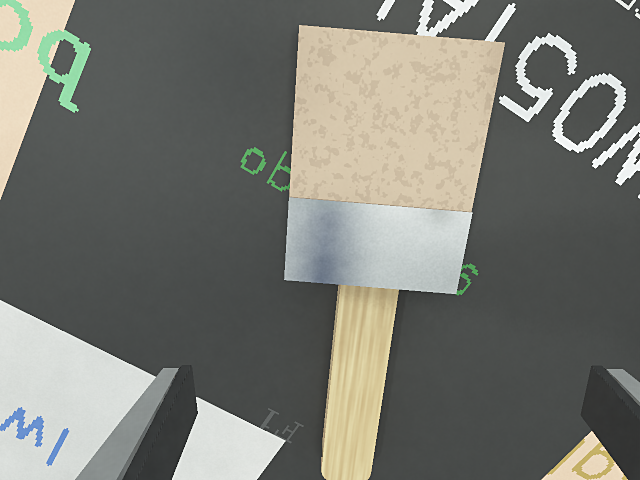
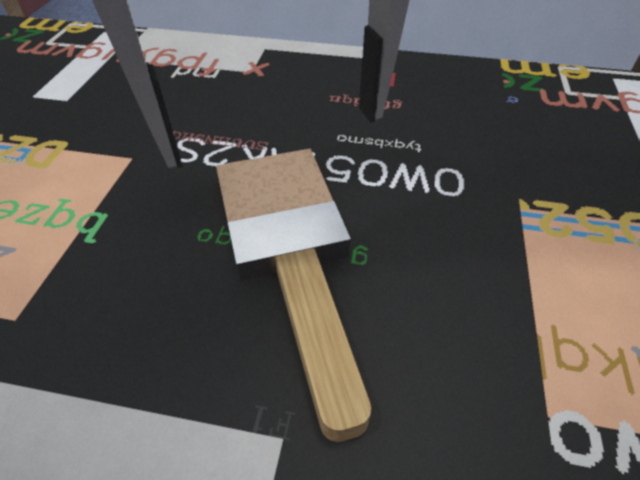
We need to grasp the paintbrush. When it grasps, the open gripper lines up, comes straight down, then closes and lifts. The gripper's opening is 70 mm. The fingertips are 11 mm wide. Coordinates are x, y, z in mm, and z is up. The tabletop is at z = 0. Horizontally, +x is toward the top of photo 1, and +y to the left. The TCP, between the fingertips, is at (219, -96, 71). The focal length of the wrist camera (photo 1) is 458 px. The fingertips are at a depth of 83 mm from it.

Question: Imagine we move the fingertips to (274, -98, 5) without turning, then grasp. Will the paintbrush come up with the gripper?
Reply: Yes.

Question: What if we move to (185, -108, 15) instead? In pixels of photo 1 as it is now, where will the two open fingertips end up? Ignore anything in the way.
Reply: (289, 364) and (509, 364)

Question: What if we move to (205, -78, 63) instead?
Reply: (126, 416) and (462, 418)
